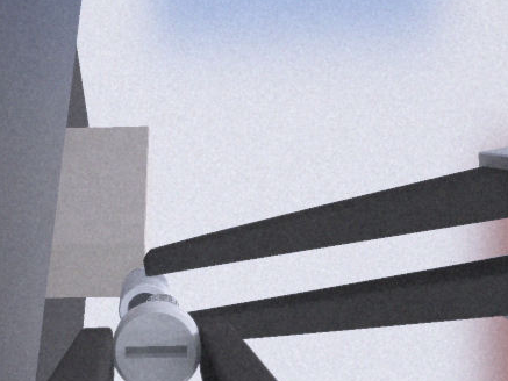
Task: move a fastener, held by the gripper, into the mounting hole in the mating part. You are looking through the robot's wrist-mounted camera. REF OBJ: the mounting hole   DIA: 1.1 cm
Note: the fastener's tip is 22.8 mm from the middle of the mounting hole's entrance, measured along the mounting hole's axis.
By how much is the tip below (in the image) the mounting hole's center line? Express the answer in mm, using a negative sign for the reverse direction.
-5.6

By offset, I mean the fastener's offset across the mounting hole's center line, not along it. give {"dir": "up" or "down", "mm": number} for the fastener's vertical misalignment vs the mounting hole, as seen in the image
{"dir": "up", "mm": 5.6}

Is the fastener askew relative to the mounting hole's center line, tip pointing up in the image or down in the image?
down

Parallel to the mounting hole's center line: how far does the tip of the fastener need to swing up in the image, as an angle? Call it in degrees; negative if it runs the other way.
+2

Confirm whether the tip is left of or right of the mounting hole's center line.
right

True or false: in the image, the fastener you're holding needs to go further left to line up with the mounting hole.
True

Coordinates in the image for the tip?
(161, 310)

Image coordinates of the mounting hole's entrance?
(145, 310)

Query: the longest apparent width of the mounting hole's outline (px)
37 px

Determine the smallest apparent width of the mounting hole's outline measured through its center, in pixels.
35 px

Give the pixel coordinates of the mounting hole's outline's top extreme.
(145, 292)

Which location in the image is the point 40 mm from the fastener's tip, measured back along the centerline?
(156, 349)

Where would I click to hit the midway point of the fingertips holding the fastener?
(156, 349)

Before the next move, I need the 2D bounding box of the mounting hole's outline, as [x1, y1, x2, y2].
[127, 292, 163, 328]

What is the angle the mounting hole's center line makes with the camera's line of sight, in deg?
14 degrees

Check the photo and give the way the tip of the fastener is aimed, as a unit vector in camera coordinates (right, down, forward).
[0.05, -0.24, 0.97]

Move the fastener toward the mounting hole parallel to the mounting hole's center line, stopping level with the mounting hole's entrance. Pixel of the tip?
(159, 292)

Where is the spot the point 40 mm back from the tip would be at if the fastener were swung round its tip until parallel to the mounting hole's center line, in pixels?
(166, 355)

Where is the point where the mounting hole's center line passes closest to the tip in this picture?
(145, 331)

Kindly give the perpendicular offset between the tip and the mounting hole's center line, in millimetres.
7.0 mm
